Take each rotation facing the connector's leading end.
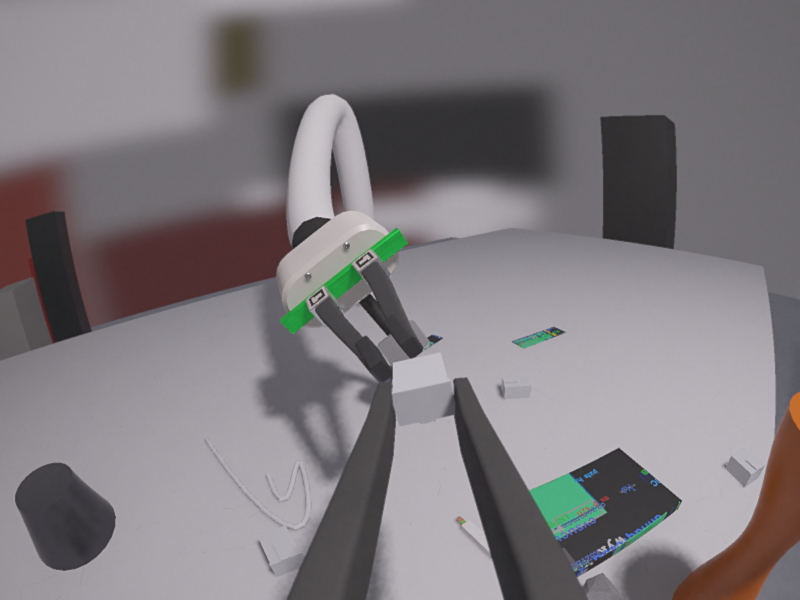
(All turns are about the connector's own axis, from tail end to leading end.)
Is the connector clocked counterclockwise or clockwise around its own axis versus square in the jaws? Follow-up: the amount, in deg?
9 degrees clockwise
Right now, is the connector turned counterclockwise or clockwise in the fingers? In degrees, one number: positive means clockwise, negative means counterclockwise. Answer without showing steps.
9
